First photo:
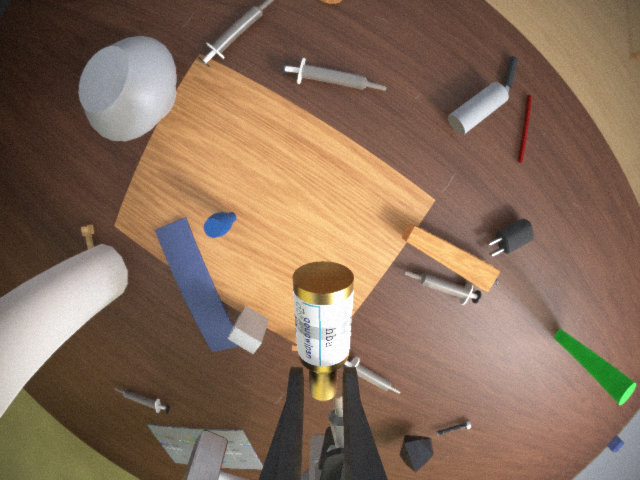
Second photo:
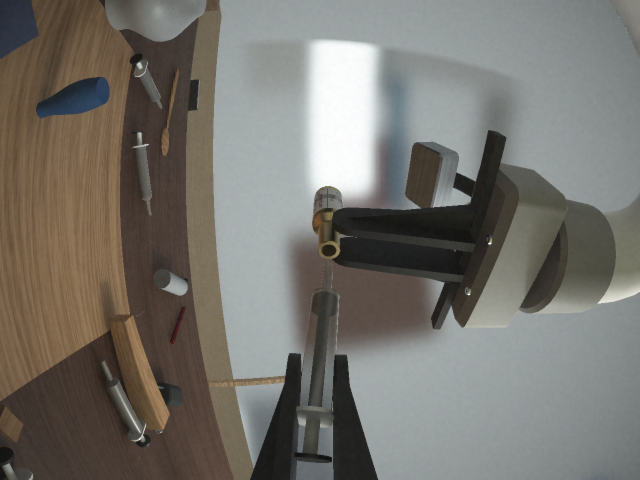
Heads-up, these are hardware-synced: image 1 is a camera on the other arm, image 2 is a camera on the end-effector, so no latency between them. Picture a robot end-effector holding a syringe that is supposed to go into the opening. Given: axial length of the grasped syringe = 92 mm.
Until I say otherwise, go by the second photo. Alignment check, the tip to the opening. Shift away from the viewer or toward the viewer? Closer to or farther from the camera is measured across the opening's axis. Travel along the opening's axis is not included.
Toward

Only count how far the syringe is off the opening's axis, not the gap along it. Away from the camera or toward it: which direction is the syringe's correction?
Toward the camera.

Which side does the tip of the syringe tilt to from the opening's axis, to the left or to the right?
Right

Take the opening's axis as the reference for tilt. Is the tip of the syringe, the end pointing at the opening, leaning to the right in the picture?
Yes

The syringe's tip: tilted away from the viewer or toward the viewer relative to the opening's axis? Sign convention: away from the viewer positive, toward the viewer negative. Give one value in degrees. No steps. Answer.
-6.5

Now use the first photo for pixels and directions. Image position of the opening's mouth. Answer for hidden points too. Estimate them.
[323, 390]

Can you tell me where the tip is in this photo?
[337, 394]

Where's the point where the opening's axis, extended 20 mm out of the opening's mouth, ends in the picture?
[323, 414]

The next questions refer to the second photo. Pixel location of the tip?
[328, 264]

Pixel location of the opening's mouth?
[328, 250]

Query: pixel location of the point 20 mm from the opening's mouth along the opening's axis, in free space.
[329, 277]

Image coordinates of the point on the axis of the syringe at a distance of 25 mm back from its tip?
[324, 304]

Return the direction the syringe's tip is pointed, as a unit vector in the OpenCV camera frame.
[0.08, -0.65, 0.76]

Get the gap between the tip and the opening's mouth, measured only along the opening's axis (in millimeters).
3.1

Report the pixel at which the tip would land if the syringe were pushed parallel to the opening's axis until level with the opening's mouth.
[328, 260]

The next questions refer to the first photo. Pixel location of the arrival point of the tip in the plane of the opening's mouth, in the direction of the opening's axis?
[337, 390]

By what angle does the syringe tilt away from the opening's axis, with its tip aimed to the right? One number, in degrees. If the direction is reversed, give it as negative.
-6.5

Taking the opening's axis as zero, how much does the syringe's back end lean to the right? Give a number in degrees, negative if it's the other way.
+6.5

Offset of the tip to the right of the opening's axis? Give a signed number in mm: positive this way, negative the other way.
+6.2

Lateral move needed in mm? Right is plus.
-6.2 mm
